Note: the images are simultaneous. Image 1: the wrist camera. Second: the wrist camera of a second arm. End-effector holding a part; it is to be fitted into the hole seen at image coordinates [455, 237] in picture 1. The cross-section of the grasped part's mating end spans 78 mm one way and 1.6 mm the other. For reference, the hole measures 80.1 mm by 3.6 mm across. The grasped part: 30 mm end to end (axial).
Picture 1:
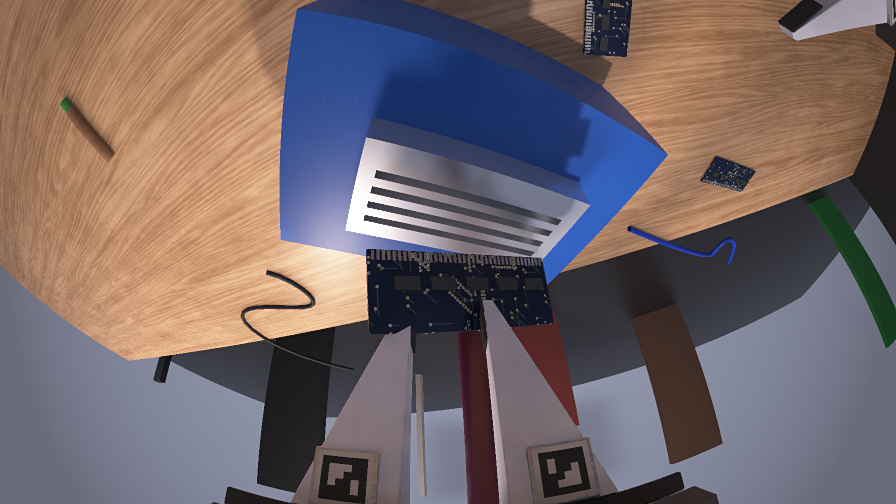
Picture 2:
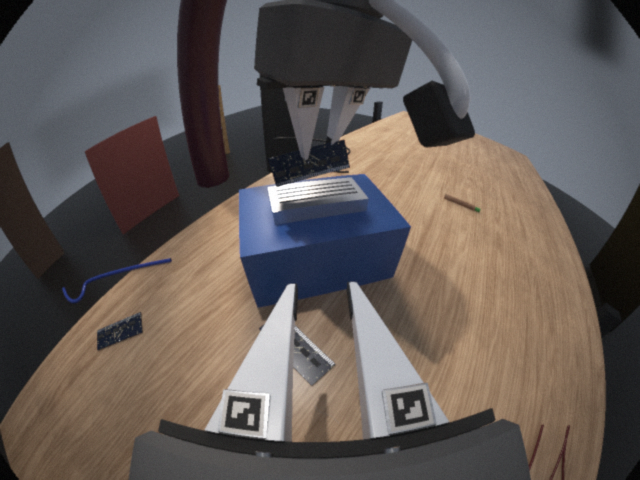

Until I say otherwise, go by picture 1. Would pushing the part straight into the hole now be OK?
No. Swing the part's rear end 19.0 deg toward the viewer, pivoting on its leading end. Shift the part 2.9 mm to the left and 3.5 mm away from the viewer. Then slide it straight in.
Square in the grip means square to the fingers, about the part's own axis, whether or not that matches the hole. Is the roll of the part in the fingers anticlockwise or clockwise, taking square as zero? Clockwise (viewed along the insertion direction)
Clockwise
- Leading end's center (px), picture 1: [464, 254]
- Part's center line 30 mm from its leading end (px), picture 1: [474, 329]
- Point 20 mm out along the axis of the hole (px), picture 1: [459, 275]
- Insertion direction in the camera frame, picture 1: [-0.06, -0.78, 0.63]
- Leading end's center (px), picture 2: [313, 176]
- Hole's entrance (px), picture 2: [313, 185]
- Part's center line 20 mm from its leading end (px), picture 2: [309, 158]
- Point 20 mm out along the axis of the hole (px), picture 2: [313, 168]
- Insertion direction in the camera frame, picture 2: [-0.02, 0.71, 0.70]
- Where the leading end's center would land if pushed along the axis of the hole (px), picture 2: [313, 187]
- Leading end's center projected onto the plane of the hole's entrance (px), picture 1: [462, 230]
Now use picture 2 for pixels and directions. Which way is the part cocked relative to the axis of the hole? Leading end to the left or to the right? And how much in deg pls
Right, 13.1 deg
